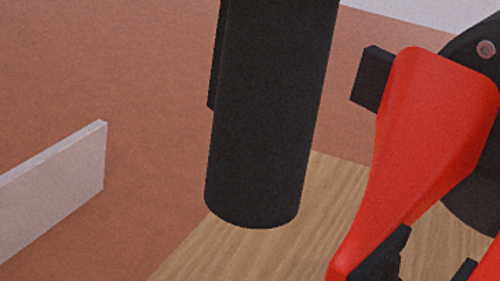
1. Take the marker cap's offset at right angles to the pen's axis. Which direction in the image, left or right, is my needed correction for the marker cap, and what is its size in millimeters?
Right, 18.3 mm
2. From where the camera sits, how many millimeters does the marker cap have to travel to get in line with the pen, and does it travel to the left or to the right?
18.3 mm, to the right
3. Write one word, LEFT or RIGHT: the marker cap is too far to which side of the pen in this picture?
LEFT
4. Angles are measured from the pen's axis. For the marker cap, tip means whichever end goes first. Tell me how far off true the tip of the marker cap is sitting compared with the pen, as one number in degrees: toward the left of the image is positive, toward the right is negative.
6°
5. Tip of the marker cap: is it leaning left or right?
Left.
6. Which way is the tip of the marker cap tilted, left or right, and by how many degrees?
Left, 6 degrees
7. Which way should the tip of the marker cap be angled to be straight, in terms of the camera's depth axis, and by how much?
Away from the camera, 19°
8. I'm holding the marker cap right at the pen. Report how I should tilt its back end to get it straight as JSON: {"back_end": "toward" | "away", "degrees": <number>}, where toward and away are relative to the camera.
{"back_end": "toward", "degrees": 19}
